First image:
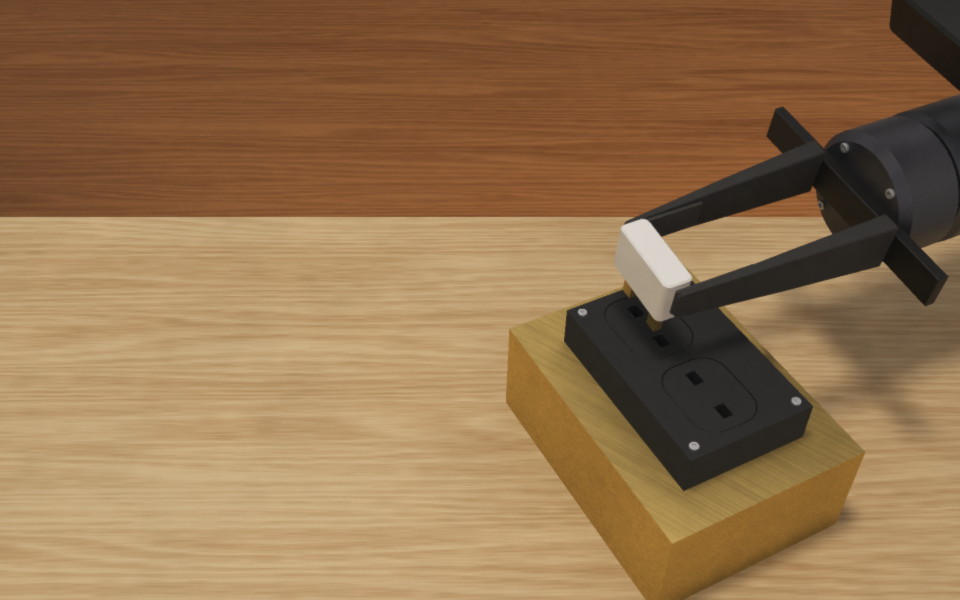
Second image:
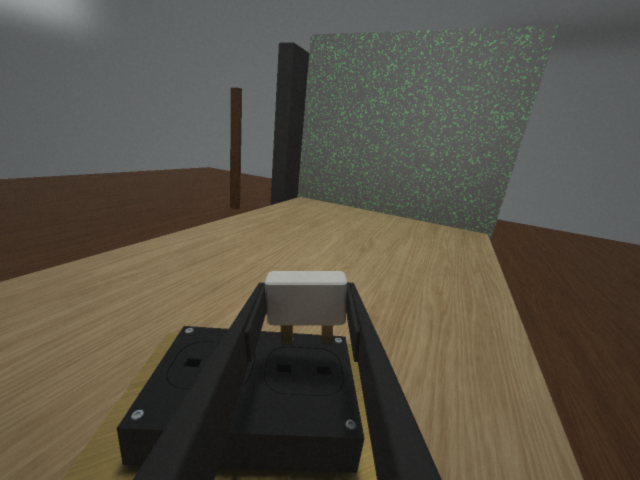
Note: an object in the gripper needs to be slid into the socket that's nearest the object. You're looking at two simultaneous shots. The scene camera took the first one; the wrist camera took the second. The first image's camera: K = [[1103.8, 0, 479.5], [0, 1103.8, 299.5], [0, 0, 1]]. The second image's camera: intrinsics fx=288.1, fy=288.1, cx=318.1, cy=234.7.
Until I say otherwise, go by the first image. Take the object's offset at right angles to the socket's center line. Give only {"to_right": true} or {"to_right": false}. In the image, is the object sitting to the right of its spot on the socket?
{"to_right": false}
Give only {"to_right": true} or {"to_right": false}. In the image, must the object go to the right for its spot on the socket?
{"to_right": true}
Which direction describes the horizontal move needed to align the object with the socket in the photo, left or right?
Right
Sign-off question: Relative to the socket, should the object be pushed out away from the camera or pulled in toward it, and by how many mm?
Out away from the camera, 3.4 mm
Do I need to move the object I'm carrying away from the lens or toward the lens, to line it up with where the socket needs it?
I need to move it away from the lens.
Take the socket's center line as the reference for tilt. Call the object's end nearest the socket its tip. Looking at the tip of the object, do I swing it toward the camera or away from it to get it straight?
Toward
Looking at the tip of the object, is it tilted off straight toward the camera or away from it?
Away
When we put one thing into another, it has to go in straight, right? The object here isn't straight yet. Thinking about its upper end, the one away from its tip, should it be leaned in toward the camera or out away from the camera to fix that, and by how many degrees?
Out away from the camera, 5 degrees.
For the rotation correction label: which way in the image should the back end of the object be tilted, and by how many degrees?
Left, 3°
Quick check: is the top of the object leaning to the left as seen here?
No.
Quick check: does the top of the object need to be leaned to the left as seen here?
Yes.
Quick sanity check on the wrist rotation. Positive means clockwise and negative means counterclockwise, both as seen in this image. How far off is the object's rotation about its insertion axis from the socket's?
2°
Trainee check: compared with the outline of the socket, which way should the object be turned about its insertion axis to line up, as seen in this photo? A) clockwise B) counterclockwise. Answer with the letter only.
B
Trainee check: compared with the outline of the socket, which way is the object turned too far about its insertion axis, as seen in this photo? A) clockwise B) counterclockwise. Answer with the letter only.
A
